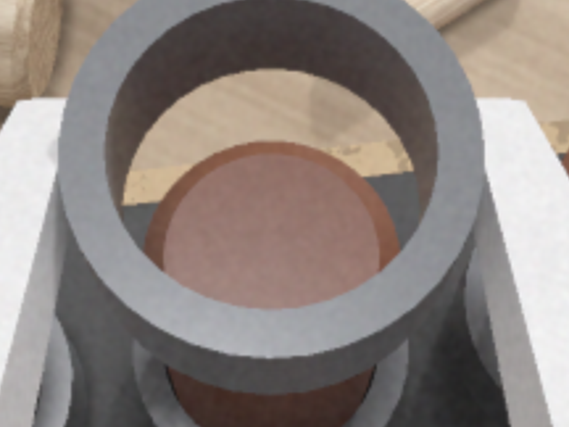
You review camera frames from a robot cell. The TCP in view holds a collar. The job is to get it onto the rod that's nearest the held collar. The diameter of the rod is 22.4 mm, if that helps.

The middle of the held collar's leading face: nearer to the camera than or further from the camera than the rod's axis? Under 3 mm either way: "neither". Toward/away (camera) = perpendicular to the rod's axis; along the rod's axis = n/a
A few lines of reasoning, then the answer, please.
Lower end at (271, 205), rod at (271, 255)
Gap along the axis ≈ 10.5 mm
Pushed straight on, it lands at (270, 244)
Its miss has a component of 10.5 px further from the camera
Scale that way ≈ 11.31 px/mm
Offset = 10.5 / 11.31 = 0.9 mm
Answer: neither

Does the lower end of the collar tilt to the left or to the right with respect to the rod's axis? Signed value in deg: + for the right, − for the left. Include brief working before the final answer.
Lower end at (271, 205)
10 mm back along its center line: (271, 162)
If it were straight, that would be at (271, 161)
The difference has a component of 0.4 px to the left
At about 13.98 px/mm, that's 0.4 / 13.98 = 0.0 mm
Its top leans asin(0.0 / 10) = 0° that way
Answer: 0

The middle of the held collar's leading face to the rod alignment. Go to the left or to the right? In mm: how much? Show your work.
Lower end at (271, 205), rod at (271, 255)
Gap along the axis ≈ 10.5 mm
Pushed straight on, it lands at (270, 244)
Its miss has a component of 0.7 px to the left
Scale that way ≈ 11.76 px/mm
Offset = 0.7 / 11.76 = 0.1 mm
Answer: 0.1 mm right
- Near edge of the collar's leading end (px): (269, 394)
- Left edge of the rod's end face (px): (163, 254)
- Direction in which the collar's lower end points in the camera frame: [0.00, 0.35, 0.94]
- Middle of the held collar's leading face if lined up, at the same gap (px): (271, 217)
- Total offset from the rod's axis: 0.9 mm
